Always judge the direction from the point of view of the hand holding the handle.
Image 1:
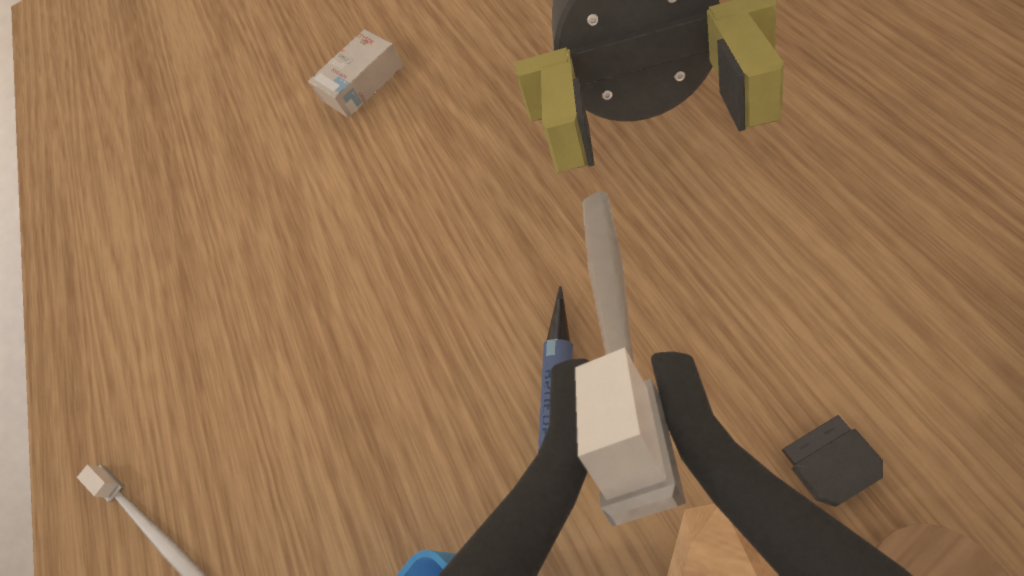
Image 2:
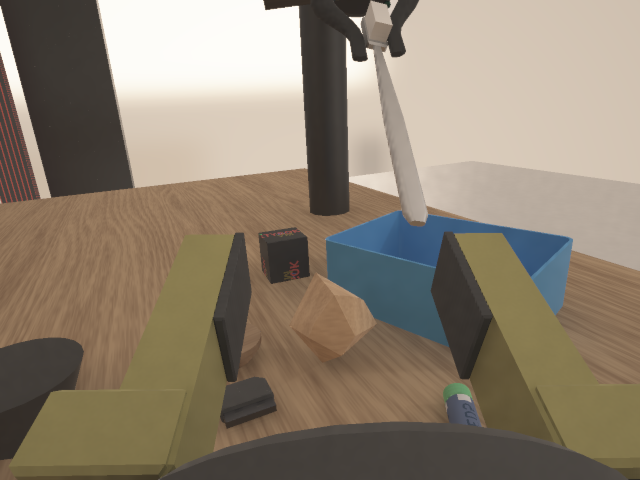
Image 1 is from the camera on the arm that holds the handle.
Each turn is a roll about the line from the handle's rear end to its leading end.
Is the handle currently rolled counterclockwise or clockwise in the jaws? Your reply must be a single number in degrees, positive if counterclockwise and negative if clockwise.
21
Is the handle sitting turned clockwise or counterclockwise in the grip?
Counterclockwise
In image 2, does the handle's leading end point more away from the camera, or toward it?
Toward
